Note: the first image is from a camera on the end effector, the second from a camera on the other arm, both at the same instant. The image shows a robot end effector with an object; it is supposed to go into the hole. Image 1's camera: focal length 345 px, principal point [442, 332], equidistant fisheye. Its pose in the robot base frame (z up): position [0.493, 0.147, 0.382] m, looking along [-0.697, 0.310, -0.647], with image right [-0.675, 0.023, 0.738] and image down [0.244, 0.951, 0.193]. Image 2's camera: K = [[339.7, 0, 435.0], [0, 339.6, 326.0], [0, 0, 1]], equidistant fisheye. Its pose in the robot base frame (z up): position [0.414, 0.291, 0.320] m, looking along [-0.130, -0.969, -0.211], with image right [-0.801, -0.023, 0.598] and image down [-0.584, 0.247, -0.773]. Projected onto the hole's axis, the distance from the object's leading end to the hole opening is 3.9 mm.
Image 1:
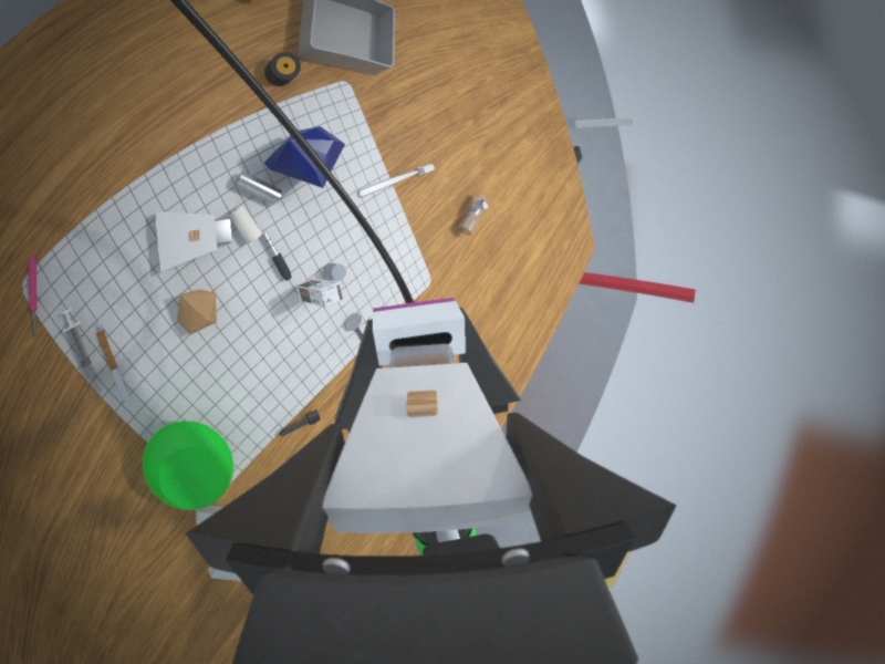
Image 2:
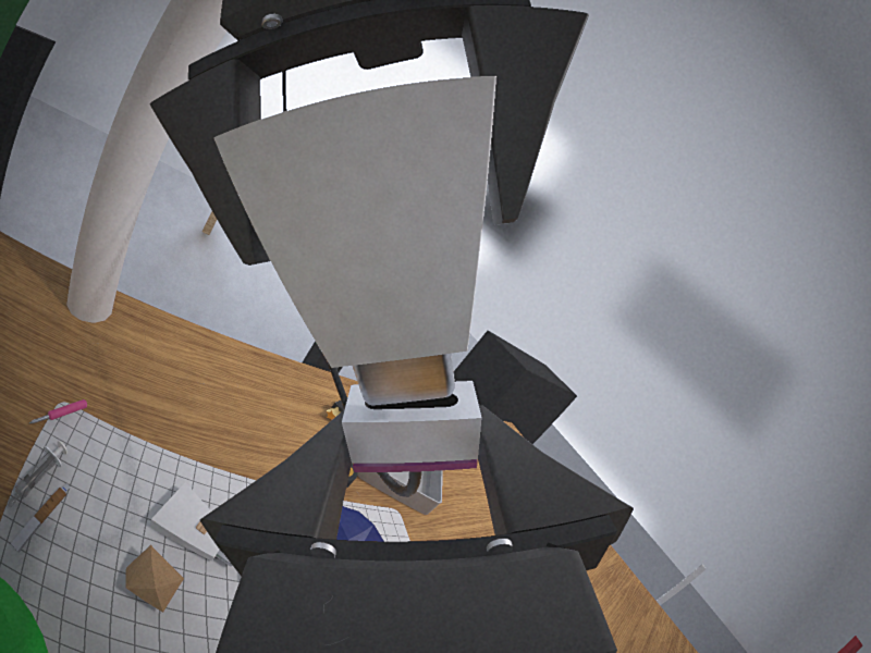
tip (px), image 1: [421, 350]
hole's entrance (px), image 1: [420, 342]
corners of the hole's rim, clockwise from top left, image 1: [388, 339], [451, 330], [452, 344], [390, 353]
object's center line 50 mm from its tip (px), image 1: [424, 441]
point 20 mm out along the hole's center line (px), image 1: [427, 367]
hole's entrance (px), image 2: [411, 401]
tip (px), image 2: [409, 395]
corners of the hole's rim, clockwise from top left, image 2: [366, 395], [456, 392], [459, 406], [363, 409]
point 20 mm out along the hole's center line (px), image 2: [407, 343]
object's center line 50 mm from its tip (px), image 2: [372, 226]
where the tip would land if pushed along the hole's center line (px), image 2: [409, 405]
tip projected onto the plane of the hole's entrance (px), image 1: [420, 346]

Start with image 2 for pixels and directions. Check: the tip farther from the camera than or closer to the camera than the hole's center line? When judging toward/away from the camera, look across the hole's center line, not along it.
closer

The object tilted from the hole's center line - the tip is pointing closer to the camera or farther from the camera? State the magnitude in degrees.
farther, 4 degrees

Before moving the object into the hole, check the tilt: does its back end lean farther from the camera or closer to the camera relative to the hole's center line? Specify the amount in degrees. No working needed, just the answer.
closer, 4 degrees

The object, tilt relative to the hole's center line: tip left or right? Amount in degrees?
right, 7 degrees

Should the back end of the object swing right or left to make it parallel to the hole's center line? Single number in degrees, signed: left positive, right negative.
-7
